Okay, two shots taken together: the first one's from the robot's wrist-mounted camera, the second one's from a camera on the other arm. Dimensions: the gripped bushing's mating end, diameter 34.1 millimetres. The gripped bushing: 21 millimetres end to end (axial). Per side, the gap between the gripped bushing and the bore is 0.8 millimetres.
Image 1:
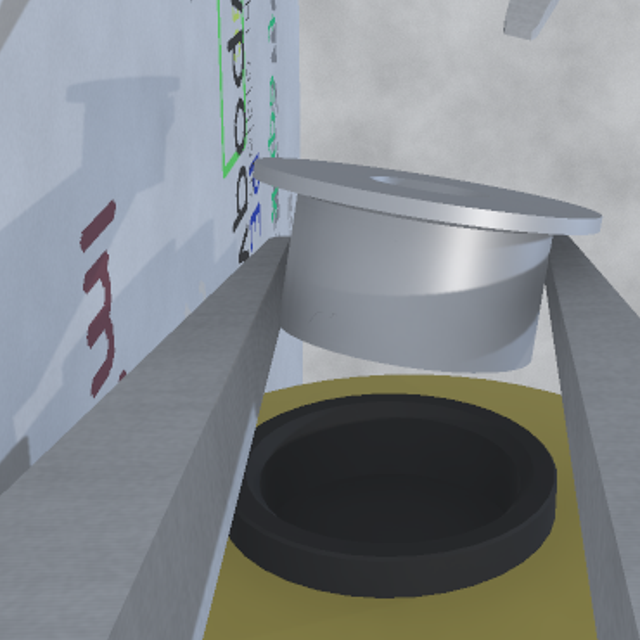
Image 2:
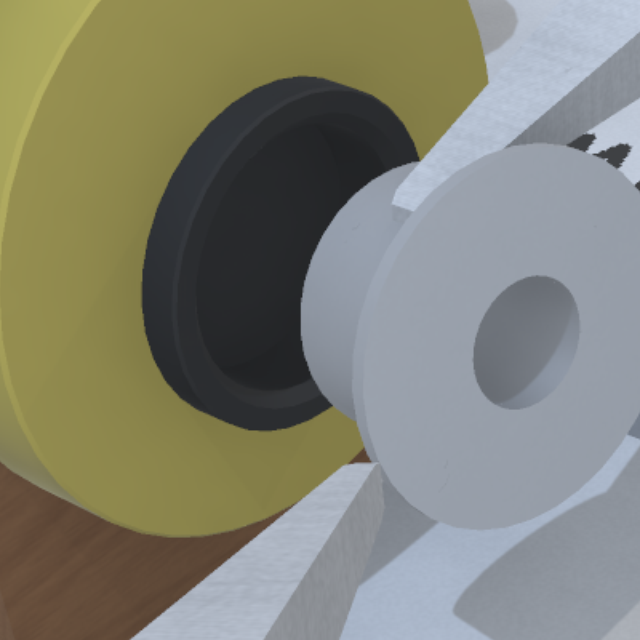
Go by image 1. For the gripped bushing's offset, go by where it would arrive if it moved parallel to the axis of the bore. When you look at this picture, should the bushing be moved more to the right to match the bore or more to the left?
left
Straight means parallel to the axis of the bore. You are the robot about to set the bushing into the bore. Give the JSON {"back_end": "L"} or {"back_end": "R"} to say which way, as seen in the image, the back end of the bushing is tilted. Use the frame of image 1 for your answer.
{"back_end": "R"}
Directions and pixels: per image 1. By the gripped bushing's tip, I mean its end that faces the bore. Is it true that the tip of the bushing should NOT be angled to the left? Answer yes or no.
yes
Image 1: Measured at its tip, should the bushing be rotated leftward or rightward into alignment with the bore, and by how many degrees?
Rightward, 8°
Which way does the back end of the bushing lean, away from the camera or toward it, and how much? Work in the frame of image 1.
Away from the camera, 11 degrees.
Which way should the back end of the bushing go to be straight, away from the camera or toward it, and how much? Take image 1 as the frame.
Toward the camera, 11 degrees.
